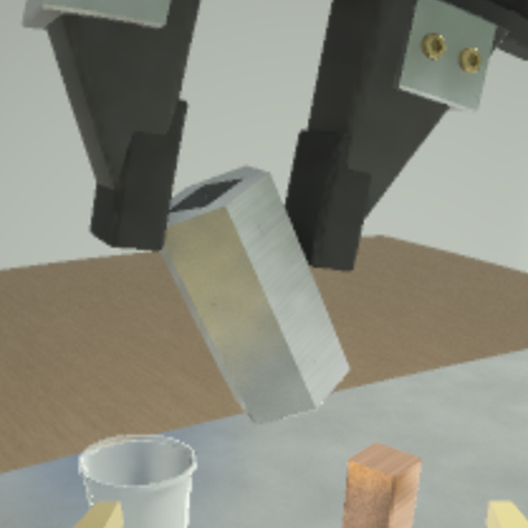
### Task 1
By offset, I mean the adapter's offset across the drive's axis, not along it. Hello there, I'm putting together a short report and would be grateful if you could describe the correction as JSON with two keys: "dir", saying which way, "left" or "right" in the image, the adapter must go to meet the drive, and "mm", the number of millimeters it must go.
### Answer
{"dir": "right", "mm": 17.3}
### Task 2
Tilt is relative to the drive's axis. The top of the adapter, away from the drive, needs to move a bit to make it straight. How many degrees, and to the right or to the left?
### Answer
23° to the right
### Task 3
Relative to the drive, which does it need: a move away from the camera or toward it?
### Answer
toward
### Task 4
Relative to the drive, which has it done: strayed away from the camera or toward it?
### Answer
away
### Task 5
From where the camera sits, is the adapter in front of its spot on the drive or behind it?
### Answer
behind
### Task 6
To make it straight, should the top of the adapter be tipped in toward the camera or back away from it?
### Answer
It should be tipped 15 degrees back away from the camera.
